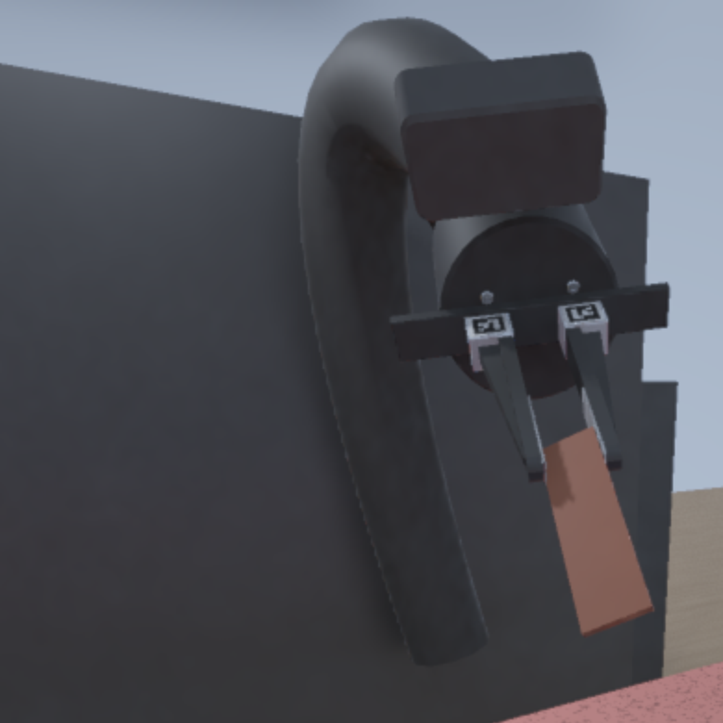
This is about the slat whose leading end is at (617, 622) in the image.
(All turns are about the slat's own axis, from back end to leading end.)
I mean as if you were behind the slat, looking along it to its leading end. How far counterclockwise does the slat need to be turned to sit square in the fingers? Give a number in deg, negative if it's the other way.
20
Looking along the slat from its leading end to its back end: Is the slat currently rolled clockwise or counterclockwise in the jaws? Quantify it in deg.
20° counterclockwise
